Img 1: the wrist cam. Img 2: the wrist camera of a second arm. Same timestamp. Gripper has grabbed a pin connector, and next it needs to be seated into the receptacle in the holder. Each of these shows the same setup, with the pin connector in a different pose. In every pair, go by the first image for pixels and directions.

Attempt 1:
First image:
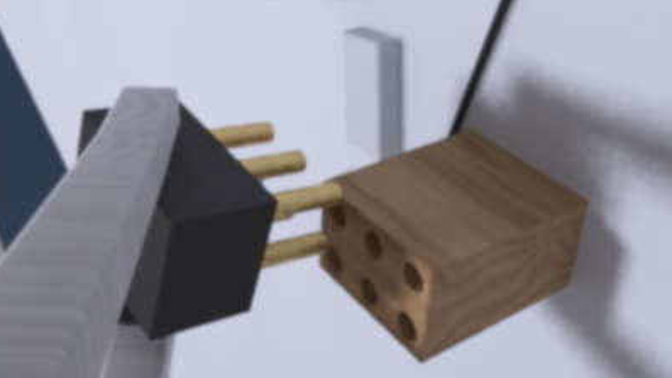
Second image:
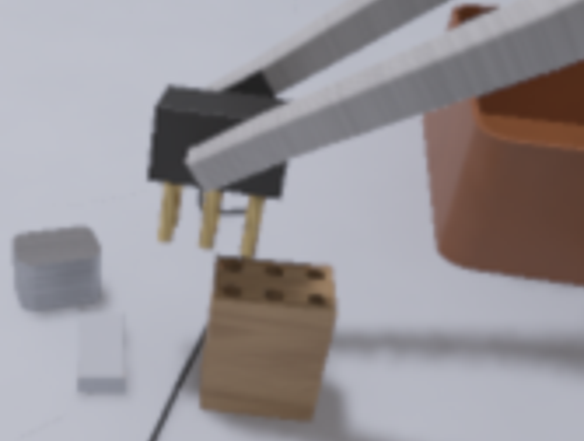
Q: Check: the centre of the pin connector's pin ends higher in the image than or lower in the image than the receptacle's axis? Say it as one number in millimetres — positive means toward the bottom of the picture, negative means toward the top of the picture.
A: -21.3
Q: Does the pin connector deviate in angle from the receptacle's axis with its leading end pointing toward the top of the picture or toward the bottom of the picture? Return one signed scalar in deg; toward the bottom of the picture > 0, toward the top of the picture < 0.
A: 6
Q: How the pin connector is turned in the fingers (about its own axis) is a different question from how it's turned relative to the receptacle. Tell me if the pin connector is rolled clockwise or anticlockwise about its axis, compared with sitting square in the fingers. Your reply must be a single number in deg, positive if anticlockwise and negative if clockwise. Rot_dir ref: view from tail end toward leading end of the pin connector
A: -5
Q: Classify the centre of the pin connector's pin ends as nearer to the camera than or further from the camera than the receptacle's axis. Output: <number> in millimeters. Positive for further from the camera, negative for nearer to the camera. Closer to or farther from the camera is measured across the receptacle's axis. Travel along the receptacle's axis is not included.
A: 7.4
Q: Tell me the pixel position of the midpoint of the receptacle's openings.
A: [368, 268]
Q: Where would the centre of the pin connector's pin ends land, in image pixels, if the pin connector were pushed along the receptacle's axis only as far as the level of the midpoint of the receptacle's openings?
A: [314, 178]

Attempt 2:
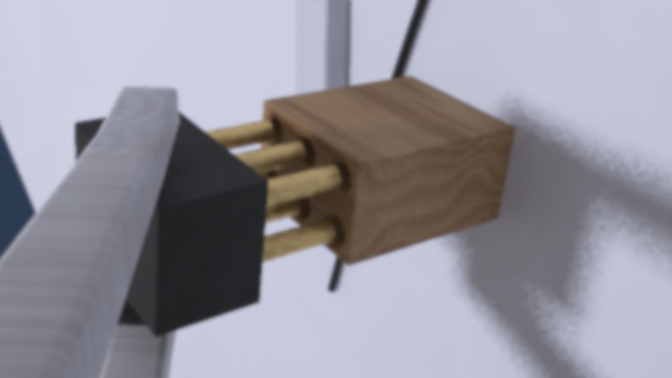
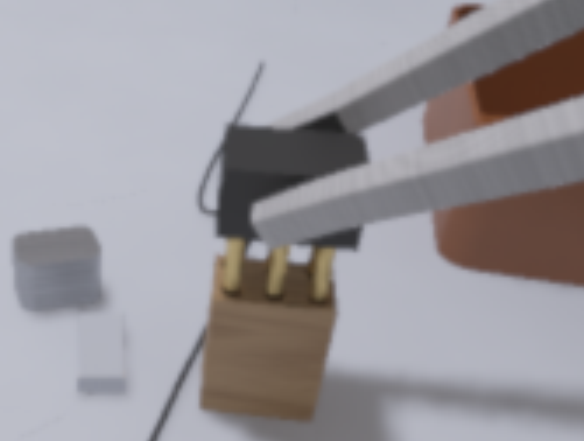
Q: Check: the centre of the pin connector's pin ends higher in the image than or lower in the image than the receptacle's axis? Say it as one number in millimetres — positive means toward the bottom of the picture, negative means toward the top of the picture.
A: -0.4
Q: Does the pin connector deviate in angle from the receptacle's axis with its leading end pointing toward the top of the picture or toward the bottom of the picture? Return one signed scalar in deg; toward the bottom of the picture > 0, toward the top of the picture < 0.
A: 0
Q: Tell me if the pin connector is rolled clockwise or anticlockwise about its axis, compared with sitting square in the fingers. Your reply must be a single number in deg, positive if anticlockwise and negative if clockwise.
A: 4
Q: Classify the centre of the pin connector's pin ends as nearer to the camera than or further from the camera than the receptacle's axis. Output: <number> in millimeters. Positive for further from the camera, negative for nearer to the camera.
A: 0.2
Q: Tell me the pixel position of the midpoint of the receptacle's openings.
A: [302, 179]
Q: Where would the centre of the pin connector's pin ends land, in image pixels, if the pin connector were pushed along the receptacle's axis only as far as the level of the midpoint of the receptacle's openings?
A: [301, 177]

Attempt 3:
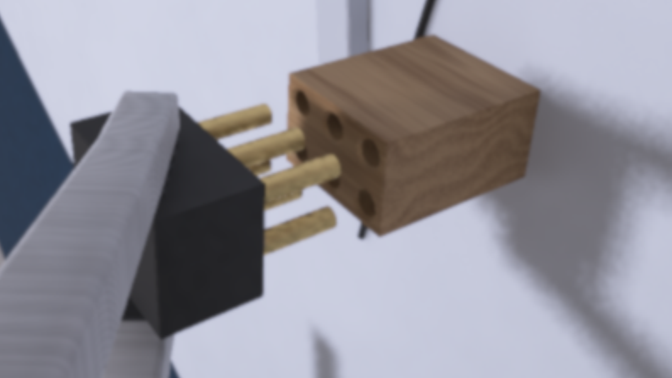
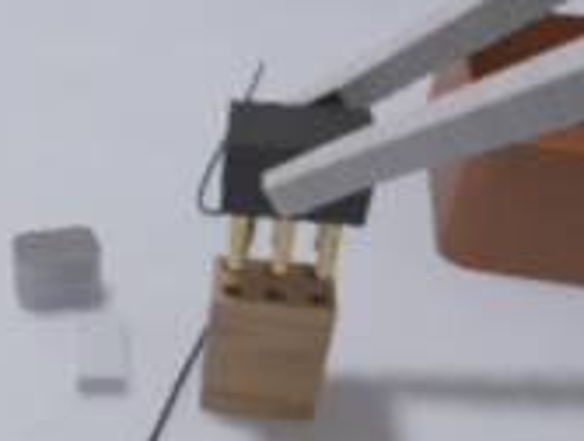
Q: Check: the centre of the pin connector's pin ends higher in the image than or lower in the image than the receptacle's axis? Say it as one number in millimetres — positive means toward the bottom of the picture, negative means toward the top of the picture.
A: 0.0
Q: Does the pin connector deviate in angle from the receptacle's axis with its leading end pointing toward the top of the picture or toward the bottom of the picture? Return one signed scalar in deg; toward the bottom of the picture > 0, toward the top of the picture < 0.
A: 0
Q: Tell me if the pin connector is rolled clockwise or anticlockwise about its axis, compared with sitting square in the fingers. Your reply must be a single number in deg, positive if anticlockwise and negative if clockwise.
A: 0
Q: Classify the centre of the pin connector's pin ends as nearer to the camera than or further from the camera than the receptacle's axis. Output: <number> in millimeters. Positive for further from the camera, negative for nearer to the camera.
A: 0.0
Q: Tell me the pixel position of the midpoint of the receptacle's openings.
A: [330, 152]
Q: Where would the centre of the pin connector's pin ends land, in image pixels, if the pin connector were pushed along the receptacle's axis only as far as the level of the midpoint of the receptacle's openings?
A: [330, 152]
